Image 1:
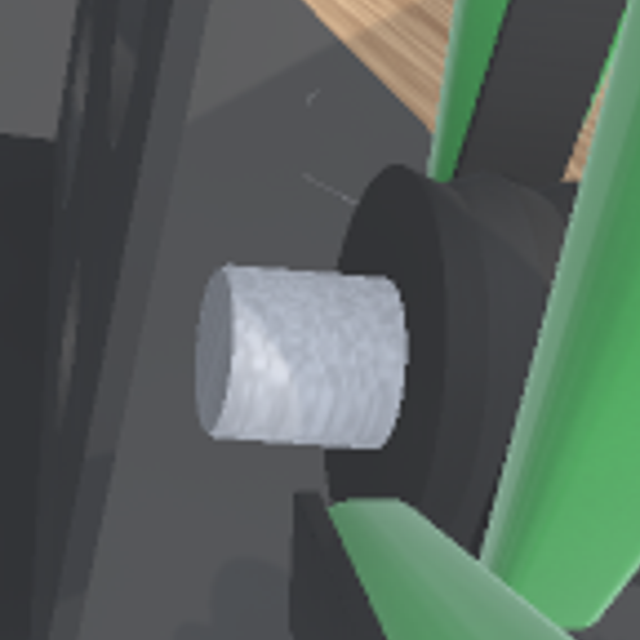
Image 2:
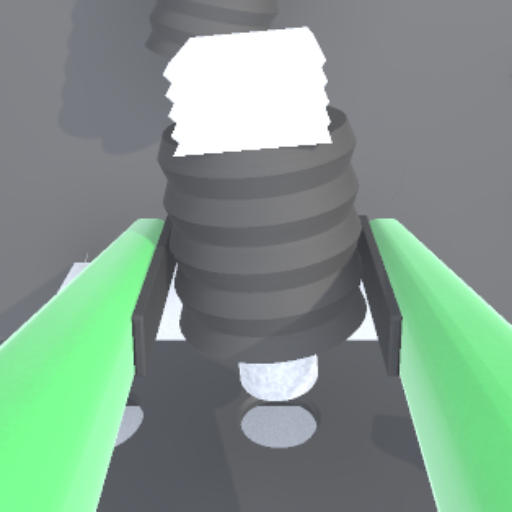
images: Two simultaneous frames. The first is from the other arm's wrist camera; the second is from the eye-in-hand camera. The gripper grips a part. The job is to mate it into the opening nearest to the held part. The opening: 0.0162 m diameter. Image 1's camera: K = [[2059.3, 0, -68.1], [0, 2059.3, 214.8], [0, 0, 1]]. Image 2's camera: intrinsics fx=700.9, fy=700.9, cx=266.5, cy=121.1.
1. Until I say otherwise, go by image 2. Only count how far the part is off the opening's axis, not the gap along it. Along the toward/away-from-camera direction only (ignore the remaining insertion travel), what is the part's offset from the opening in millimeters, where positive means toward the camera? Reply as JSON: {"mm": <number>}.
{"mm": 2}
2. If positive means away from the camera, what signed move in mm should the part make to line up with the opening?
+2 mm
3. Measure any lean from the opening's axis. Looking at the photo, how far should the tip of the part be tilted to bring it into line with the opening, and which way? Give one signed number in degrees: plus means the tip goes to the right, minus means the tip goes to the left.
-5°
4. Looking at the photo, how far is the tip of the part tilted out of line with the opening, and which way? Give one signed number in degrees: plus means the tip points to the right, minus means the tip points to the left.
5°
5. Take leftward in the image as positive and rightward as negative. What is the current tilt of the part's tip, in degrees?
-5°
